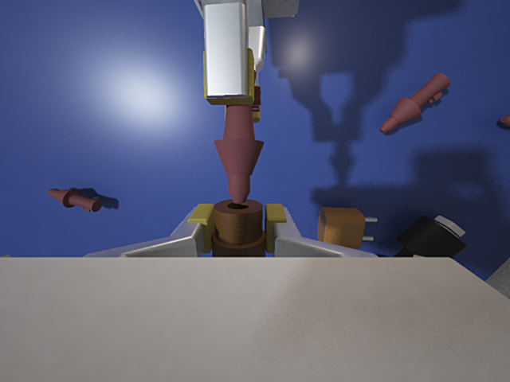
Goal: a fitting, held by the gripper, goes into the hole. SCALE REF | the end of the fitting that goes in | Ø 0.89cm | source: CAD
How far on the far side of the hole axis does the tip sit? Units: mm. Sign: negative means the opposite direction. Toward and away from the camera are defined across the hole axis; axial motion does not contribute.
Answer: 1.6
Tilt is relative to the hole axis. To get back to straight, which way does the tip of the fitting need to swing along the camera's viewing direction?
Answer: Away from the camera
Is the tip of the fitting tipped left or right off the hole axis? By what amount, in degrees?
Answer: left, 1 degree
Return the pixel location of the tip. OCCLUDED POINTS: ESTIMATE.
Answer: [239, 202]
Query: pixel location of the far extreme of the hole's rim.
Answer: [238, 202]
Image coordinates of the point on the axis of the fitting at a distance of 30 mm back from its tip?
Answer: [239, 126]
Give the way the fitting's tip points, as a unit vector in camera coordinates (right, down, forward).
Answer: [-0.01, 0.99, 0.11]
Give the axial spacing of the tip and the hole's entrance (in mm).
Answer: 0.8 mm
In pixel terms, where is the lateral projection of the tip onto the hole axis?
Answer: [238, 203]
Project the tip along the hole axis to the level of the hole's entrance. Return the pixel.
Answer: [239, 204]
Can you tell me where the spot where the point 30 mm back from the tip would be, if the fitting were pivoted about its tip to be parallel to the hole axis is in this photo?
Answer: [238, 124]
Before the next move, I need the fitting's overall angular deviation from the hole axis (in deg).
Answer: 8 degrees
